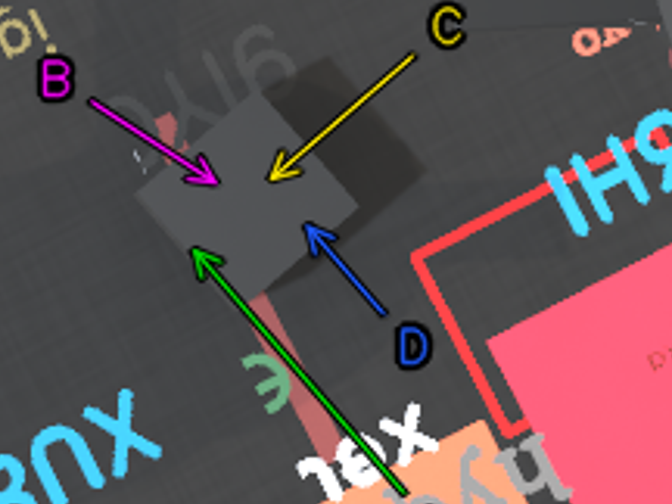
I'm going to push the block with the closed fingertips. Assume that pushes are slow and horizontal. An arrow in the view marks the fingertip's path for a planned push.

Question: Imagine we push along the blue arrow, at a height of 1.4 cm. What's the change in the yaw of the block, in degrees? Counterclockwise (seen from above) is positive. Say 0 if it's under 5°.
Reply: 11
